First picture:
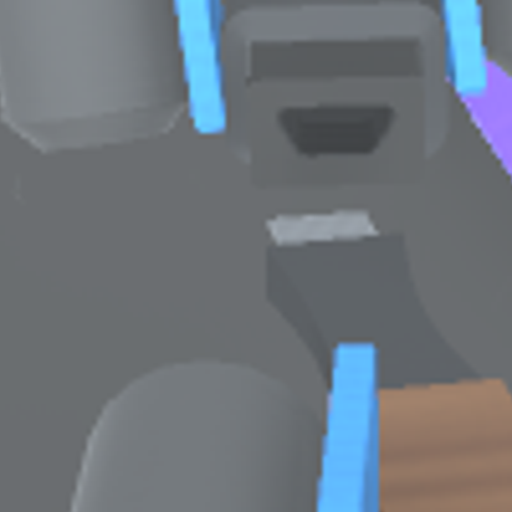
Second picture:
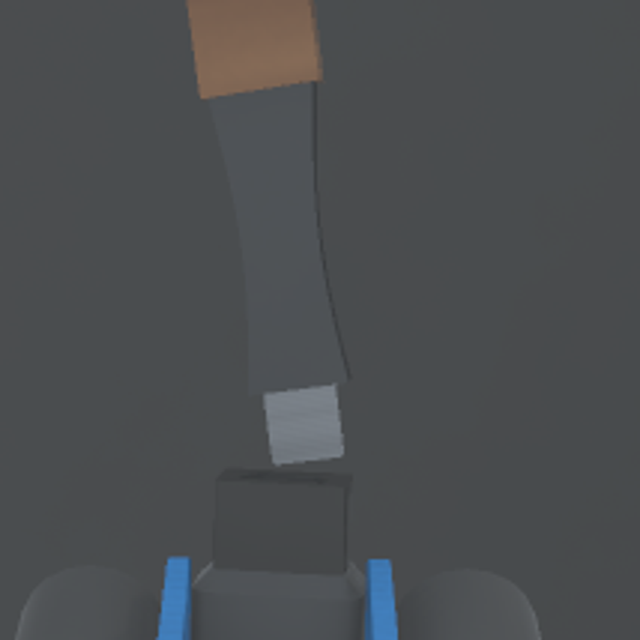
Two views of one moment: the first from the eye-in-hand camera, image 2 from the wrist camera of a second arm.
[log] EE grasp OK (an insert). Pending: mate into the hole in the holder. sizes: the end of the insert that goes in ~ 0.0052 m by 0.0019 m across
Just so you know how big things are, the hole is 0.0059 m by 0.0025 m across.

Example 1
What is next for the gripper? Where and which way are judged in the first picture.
Swing the insert's back end 10 degrees to the left, pivoting on its leading end. Shift the insert 1 mm to the right and 5 mm nearer to the camera. Then slide it straight in.
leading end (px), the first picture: x=317, y=231
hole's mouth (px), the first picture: x=336, y=132
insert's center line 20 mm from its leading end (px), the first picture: x=392, y=378
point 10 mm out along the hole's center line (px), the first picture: x=339, y=200
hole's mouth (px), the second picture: x=285, y=477
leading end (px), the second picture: x=309, y=459
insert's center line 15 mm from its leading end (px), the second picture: x=282, y=246
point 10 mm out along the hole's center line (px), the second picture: x=291, y=331
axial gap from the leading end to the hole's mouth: 1 mm
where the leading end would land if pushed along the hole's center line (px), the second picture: x=309, y=467
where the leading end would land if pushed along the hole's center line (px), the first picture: x=316, y=227

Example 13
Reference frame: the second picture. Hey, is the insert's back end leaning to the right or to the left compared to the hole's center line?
left
